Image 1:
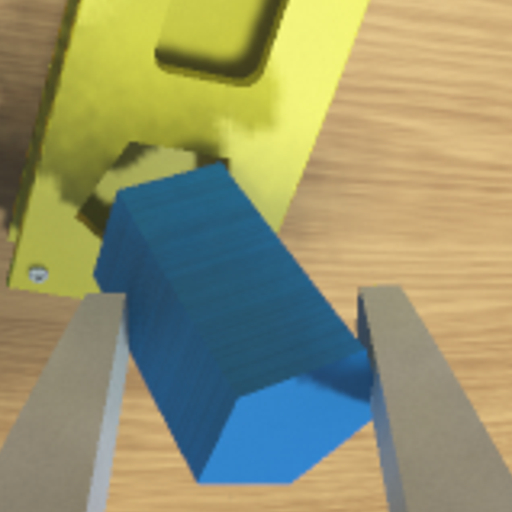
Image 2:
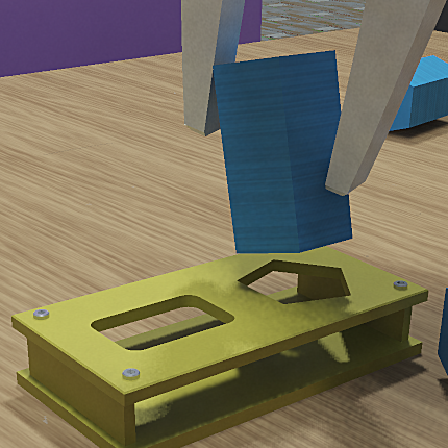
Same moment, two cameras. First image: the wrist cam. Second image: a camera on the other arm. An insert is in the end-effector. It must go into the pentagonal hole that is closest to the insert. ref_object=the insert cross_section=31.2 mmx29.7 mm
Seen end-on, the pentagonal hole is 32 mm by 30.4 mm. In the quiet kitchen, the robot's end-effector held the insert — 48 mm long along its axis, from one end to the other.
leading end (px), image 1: (172, 232)
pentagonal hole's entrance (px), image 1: (161, 208)
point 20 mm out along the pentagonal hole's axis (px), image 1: (176, 272)
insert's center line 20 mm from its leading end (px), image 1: (217, 305)
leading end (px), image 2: (292, 243)
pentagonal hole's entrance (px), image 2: (297, 281)
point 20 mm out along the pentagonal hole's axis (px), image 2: (301, 211)
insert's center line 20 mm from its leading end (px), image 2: (284, 168)
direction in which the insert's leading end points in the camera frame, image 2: [0.12, 0.95, 0.29]
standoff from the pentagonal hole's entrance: 11.7 mm
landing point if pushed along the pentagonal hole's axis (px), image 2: (290, 283)
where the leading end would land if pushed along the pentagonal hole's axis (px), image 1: (163, 196)
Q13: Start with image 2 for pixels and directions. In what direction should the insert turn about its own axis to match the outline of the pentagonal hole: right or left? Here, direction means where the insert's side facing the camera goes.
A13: left
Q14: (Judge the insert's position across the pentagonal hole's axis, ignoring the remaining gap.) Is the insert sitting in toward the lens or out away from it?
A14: in
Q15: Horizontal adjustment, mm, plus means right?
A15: 1.8 mm
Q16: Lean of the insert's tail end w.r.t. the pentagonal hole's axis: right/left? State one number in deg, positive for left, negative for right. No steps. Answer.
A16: 9
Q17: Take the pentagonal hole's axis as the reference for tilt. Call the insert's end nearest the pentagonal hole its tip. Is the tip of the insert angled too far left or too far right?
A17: Too far right
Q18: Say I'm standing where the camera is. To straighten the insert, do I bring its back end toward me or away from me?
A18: Toward
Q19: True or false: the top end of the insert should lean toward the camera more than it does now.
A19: True
